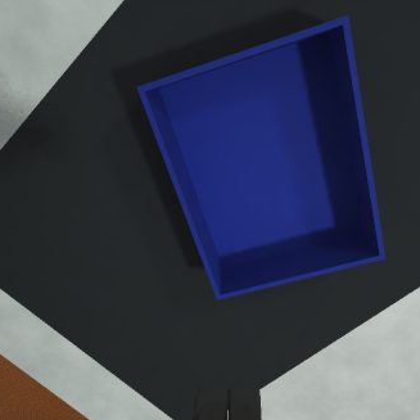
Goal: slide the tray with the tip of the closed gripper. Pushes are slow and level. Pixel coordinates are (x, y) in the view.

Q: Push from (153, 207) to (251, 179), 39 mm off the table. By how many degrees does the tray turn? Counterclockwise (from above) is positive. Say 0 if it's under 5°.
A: 0
